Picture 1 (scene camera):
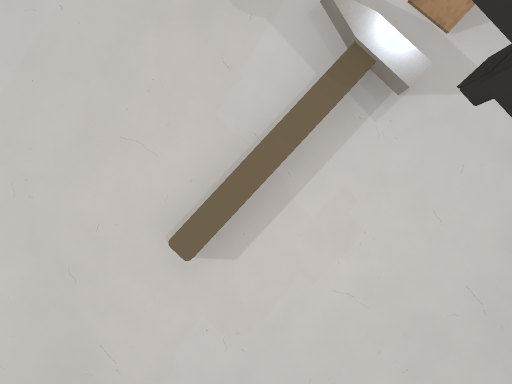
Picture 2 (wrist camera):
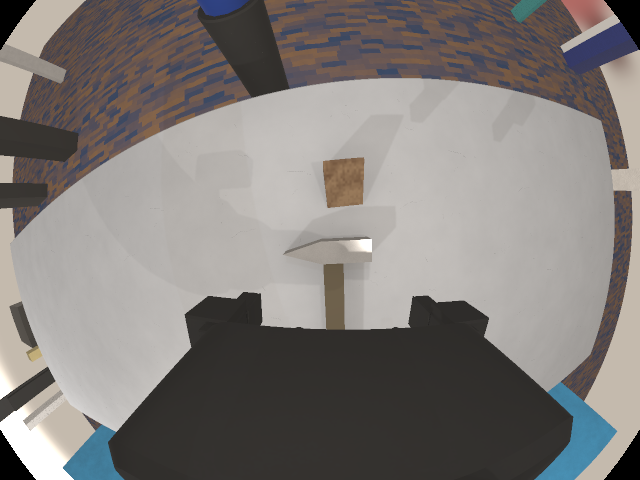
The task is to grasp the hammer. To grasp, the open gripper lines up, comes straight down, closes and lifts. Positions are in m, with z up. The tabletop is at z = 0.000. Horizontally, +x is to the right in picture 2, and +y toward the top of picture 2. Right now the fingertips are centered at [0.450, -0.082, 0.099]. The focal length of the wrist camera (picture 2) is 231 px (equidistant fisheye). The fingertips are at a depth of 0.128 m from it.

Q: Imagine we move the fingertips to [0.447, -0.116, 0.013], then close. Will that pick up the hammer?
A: Yes
